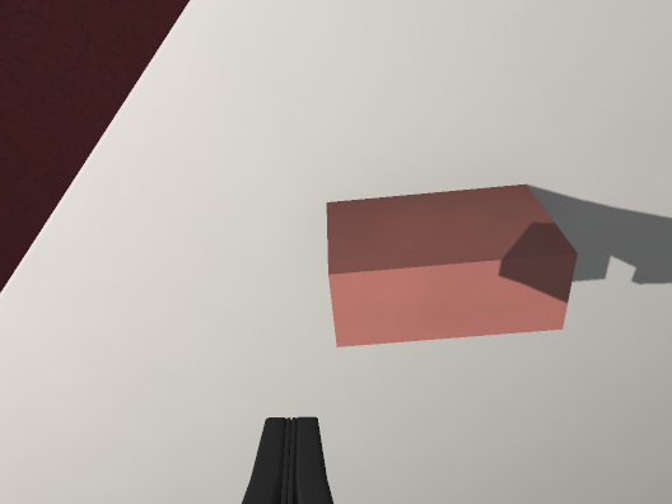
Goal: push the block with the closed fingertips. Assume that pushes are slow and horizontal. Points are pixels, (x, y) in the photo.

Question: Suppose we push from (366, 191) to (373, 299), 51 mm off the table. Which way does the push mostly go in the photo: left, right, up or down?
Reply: down

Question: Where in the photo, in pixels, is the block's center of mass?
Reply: (436, 261)

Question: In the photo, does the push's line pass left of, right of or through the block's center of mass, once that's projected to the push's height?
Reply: Left of it

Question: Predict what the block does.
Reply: It slides, and turns counterclockwise by about 35° (seen from above).
